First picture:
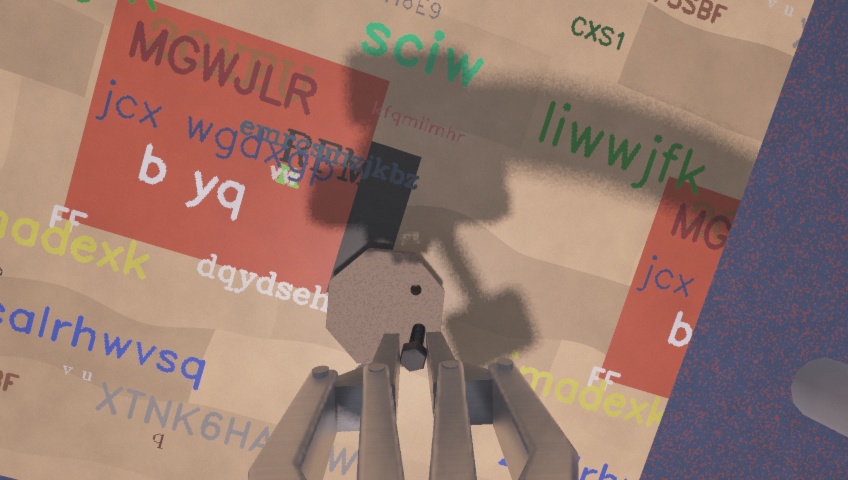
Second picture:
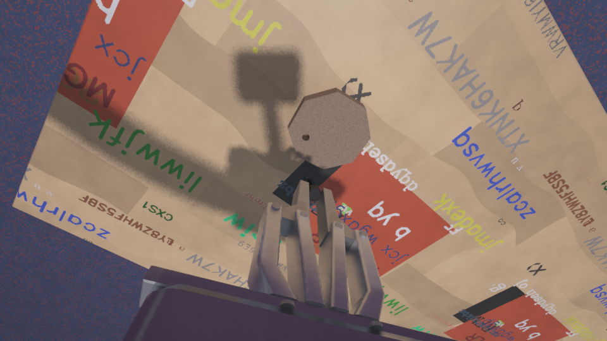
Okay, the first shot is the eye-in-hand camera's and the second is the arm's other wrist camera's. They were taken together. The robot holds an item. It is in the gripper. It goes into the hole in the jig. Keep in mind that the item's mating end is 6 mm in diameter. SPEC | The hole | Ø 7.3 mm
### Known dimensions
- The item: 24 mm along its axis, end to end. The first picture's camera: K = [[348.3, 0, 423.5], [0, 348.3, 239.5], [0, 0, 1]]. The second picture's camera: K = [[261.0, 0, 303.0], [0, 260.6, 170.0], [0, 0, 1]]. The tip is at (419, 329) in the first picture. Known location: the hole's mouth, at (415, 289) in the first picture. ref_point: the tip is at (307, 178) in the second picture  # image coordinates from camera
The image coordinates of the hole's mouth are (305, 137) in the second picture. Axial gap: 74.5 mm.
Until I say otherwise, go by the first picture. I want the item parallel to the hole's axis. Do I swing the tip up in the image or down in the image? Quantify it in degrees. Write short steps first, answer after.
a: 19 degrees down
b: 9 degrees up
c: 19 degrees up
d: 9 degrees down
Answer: Tip at (419, 329)
20 mm back along its center line: (413, 354)
If it were straight, that would be at (420, 346)
The difference has a component of 7.8 px down in the image
At about 2.62 px/mm, that's 7.8 / 2.62 = 3.0 mm
Its back end leans asin(3.0 / 20) = 9° that way, so its tip points up in the image
Final answer: d
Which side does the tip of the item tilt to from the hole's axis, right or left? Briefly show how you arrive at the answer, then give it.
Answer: Tip at (419, 329)
20 mm back along its center line: (413, 354)
If it were straight, that would be at (420, 346)
The difference has a component of 6.7 px left
At about 2.69 px/mm, that's 6.7 / 2.69 = 2.5 mm
Its back end leans asin(2.5 / 20) = 7° that way, so its tip points right
Final answer: right
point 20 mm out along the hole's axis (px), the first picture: (416, 297)
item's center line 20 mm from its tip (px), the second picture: (313, 192)
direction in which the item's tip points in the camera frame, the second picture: [-0.17, -0.43, 0.89]
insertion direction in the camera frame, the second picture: [0.00, -0.51, 0.86]
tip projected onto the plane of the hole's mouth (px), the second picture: (306, 136)
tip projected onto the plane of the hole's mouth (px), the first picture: (415, 291)
